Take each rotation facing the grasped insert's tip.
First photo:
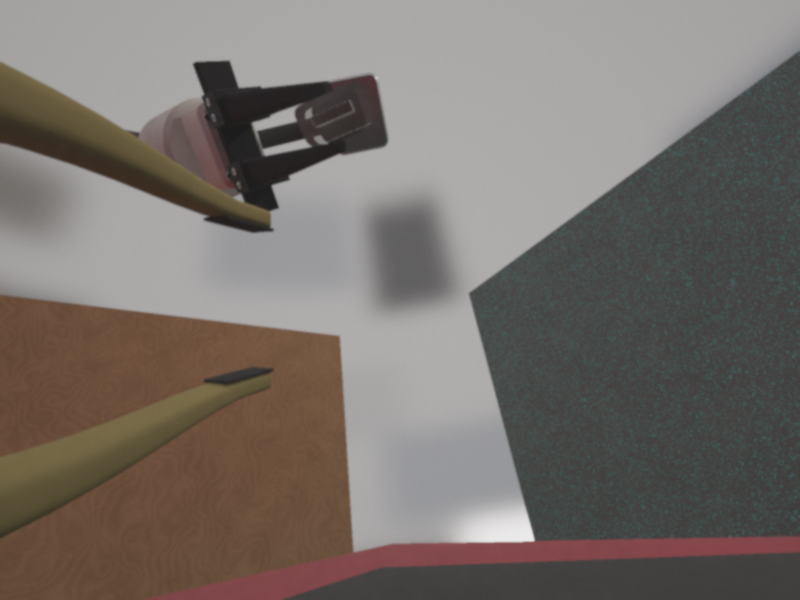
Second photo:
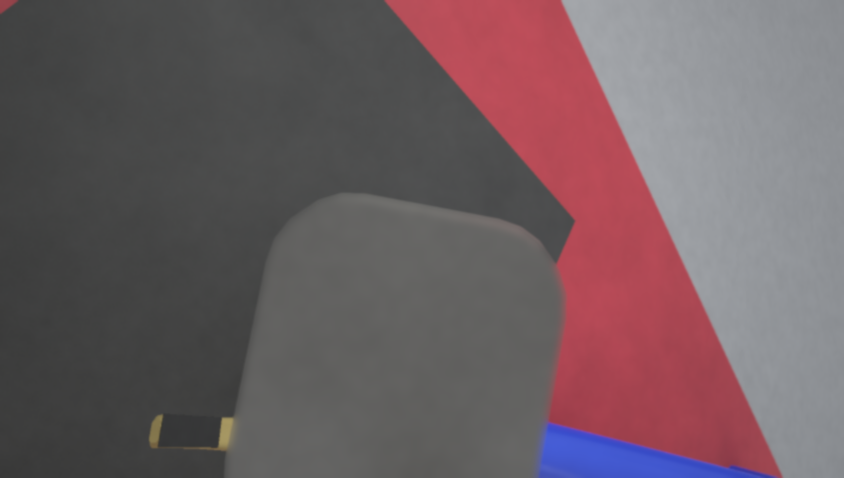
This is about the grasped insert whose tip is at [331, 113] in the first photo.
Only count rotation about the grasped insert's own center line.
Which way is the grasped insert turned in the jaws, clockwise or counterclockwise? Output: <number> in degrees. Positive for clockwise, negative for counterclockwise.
-10.0
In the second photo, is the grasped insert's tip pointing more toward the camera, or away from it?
away
